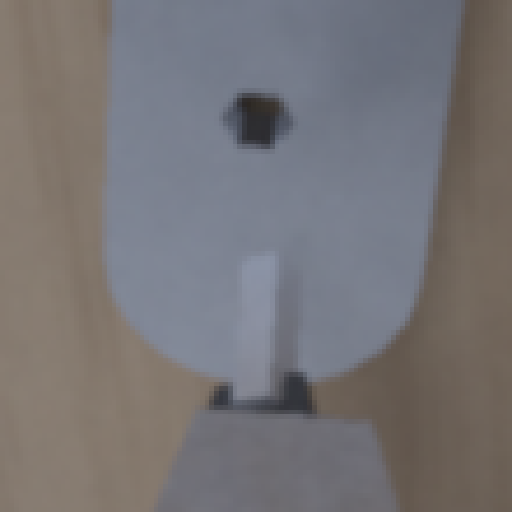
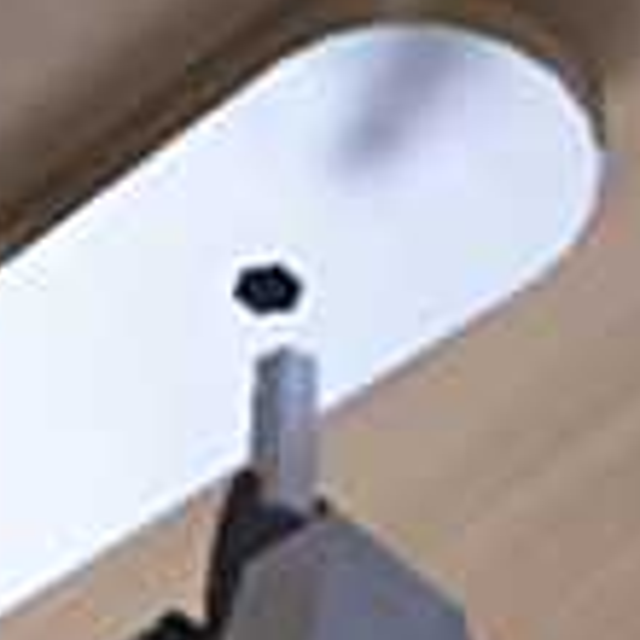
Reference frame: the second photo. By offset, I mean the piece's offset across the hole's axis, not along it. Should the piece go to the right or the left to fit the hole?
It should go to the left.
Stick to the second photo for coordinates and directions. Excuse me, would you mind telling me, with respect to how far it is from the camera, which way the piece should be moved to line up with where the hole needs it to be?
Farther from the camera
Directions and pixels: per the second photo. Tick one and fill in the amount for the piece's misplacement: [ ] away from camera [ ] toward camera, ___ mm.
Toward camera, 4.5 mm
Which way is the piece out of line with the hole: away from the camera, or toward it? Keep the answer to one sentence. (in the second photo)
It is out of line toward the camera.
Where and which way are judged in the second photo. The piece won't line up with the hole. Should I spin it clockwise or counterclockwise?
Spin it 19° clockwise.
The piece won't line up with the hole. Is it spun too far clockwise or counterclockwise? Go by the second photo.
It's spun 19° too far counterclockwise.
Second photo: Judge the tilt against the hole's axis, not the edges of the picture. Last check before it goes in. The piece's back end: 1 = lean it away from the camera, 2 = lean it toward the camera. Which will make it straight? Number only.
1
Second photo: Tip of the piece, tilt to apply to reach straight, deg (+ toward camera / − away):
3°
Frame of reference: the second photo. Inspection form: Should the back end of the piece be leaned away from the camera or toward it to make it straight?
The back end should be leaned 3° away from the camera.
